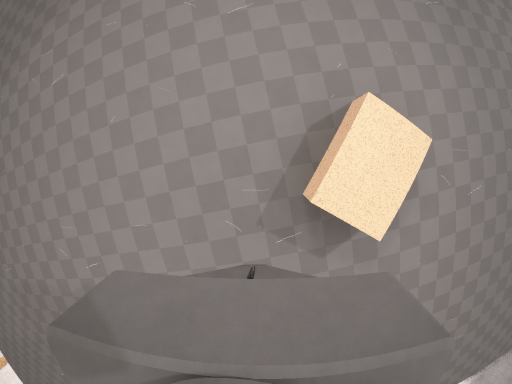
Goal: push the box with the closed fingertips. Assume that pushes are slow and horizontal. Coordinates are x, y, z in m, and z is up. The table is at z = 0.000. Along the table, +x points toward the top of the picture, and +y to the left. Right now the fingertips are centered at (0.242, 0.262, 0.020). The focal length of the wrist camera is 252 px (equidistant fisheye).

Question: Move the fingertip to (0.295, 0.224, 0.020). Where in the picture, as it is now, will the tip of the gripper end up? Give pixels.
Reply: (322, 180)

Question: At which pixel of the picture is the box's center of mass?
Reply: (368, 166)

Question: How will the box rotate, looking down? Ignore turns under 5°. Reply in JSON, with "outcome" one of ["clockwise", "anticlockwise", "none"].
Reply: {"outcome": "clockwise"}

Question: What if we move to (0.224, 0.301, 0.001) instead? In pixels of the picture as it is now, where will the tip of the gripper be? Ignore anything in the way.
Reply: (200, 277)

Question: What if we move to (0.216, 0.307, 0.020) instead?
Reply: (186, 299)

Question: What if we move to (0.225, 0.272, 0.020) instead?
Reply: (238, 291)

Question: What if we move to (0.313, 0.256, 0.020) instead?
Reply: (265, 145)

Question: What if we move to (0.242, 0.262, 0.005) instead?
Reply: (255, 258)

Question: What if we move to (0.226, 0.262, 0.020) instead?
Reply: (254, 291)
